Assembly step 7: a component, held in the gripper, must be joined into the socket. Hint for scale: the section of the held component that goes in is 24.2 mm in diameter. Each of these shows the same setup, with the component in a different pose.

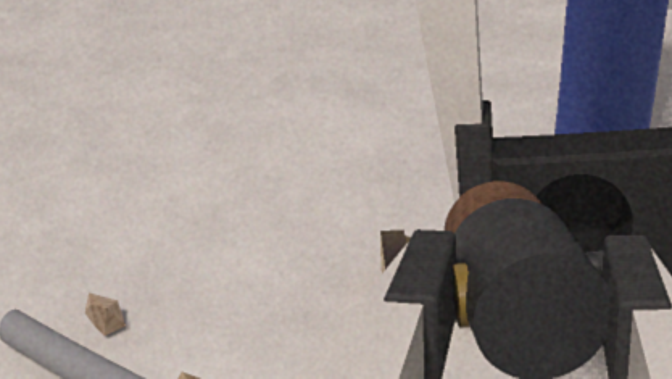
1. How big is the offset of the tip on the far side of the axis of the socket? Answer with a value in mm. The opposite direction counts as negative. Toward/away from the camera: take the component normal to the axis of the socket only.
-2.8
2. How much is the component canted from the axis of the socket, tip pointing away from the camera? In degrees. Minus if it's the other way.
-2
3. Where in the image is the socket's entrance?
[579, 225]

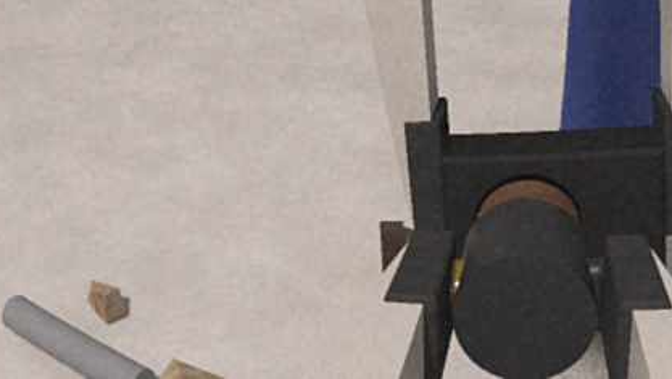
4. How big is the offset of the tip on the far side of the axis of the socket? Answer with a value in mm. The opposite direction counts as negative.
0.0
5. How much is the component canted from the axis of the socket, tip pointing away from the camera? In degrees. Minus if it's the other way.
0
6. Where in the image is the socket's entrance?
[528, 225]

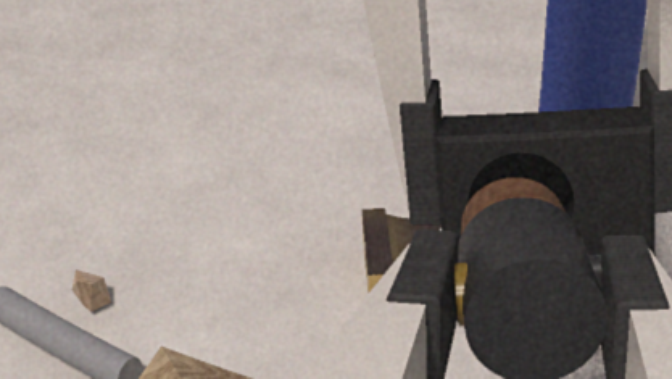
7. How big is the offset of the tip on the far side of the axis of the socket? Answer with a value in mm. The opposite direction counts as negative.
2.5
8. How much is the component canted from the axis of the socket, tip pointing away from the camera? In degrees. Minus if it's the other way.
-1
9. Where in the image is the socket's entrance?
[521, 203]

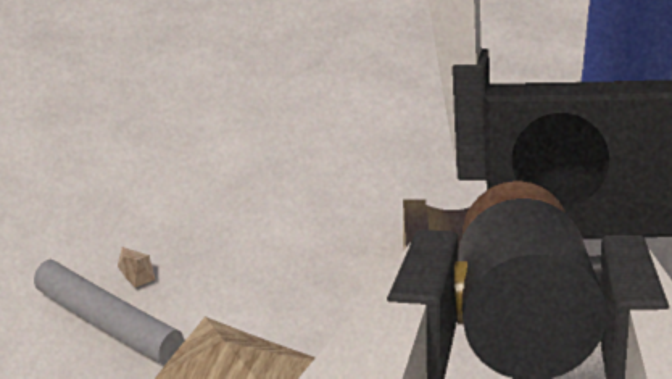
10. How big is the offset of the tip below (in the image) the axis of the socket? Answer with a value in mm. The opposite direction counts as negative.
10.1
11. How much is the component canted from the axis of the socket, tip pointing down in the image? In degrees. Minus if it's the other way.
-1
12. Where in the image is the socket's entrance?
[560, 160]

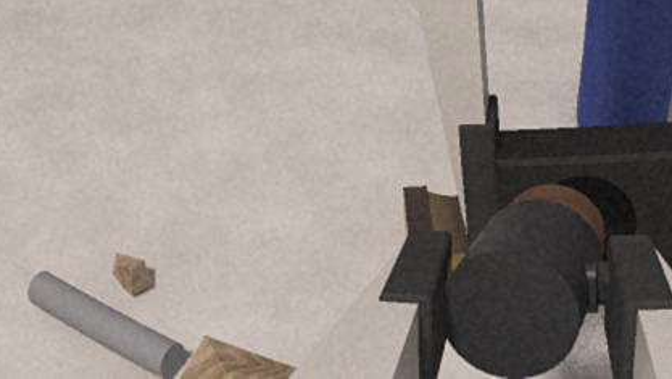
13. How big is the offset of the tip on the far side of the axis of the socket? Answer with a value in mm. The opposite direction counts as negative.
-0.6
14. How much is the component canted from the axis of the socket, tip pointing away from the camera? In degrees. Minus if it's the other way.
7
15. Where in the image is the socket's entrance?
[582, 226]

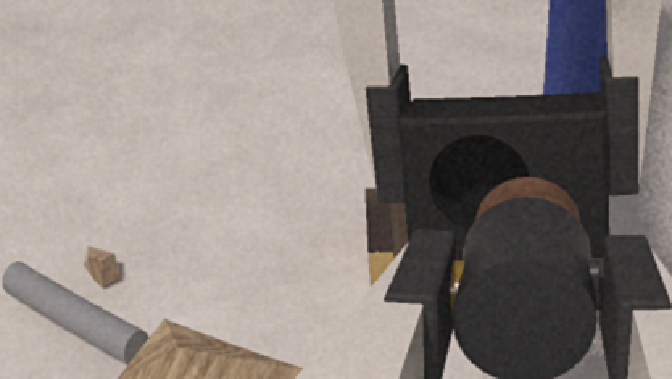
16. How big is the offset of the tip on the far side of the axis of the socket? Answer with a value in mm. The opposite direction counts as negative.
2.3
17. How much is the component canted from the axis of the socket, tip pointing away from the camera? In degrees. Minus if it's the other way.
0
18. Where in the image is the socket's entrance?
[479, 183]

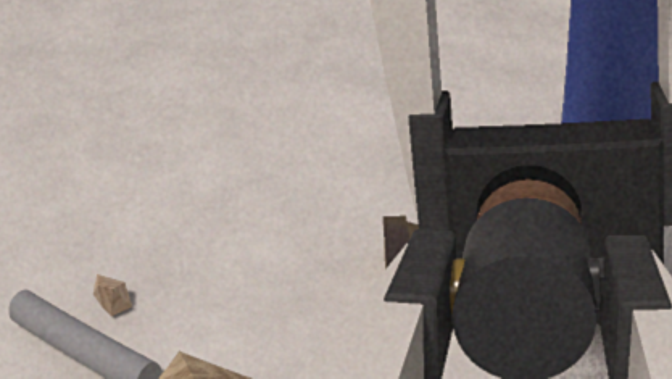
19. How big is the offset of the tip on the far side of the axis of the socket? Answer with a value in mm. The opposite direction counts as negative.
0.5
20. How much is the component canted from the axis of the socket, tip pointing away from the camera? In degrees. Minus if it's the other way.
0
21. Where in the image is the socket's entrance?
[529, 215]

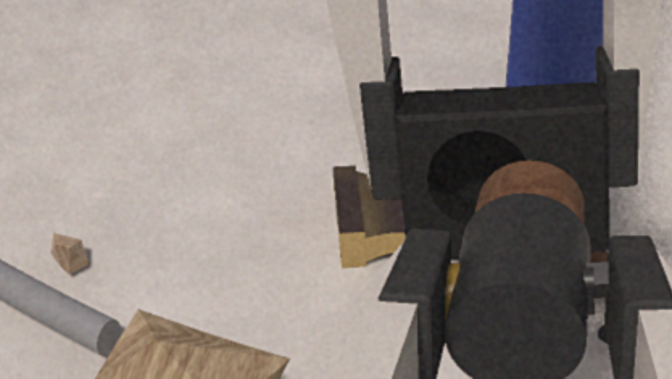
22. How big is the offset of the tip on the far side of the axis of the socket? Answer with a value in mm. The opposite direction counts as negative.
1.0
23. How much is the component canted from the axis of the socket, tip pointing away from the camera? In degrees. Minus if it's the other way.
-7
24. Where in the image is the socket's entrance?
[478, 179]
